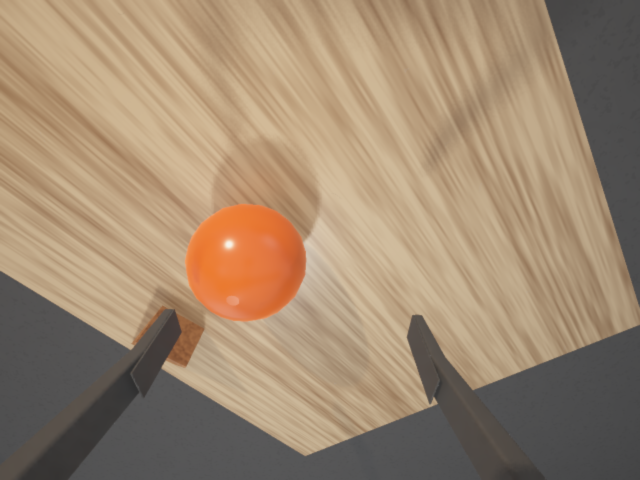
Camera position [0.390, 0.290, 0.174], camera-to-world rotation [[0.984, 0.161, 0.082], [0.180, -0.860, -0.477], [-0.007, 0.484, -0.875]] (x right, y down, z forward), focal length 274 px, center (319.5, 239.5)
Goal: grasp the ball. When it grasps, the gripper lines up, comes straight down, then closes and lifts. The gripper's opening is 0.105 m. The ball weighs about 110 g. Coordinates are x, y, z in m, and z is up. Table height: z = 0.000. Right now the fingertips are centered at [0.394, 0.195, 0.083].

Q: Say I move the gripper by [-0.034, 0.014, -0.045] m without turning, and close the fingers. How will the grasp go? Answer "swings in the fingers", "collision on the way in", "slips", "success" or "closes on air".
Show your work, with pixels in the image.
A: Open fingertips: [152, 236] and [338, 240]
Their height above the table: 0.038 m
Way in: clear.
The fingers overlap it by 0.030 m from their tips.
Width at the pads: 0.064 m
Once gripped, the pads press on it about 20° from head-on.
Weight: about 110 g
Center of mass: [249, 261], 0.018 m horizontally from the middle of where it's gripped
The pads can hold that.
Answer: success
